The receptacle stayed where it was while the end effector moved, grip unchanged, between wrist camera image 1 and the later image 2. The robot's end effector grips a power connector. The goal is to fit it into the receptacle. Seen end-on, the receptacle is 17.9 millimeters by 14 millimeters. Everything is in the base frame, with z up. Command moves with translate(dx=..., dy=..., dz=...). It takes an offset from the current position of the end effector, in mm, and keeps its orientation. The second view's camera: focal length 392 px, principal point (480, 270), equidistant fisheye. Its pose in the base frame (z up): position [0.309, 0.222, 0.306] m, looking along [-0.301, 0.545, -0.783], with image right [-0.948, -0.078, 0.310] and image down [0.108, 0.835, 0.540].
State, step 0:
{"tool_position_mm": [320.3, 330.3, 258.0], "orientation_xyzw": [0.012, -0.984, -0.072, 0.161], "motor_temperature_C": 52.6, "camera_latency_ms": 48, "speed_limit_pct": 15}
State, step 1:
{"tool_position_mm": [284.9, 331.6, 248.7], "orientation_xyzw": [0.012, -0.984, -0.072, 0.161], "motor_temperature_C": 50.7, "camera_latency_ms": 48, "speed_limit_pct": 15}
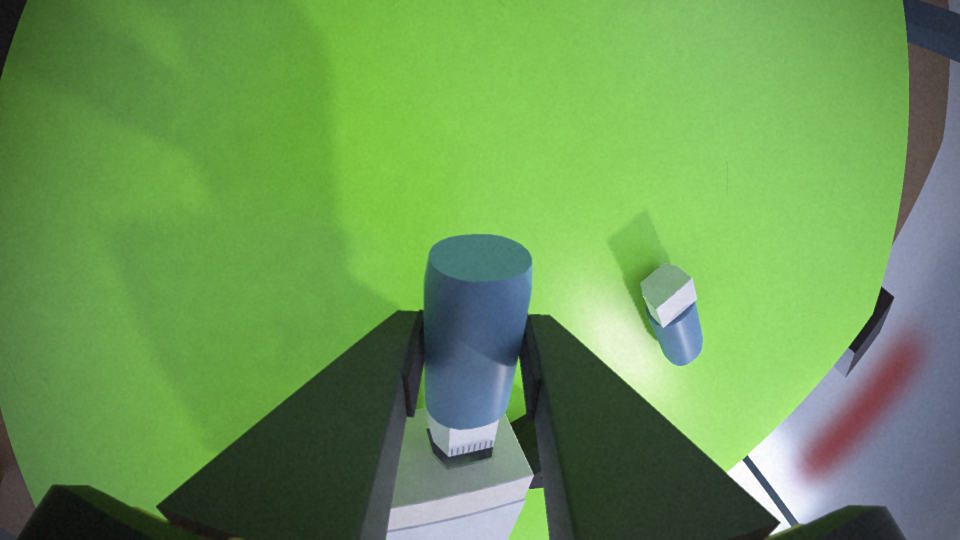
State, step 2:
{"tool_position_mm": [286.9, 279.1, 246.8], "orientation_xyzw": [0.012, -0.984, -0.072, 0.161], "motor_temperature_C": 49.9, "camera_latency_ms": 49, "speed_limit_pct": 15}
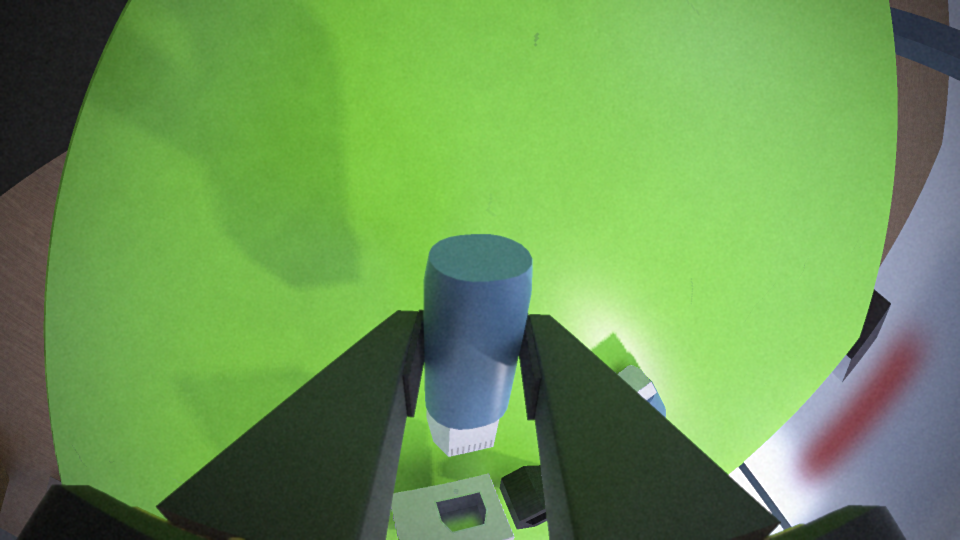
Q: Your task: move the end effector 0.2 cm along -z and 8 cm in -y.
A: translate(dx=0.0, dy=-80.0, dz=-2.0)

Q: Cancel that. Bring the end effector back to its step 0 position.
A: translate(dx=33.4, dy=51.2, dz=11.2)

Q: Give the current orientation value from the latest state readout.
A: [0.012, -0.984, -0.072, 0.161]
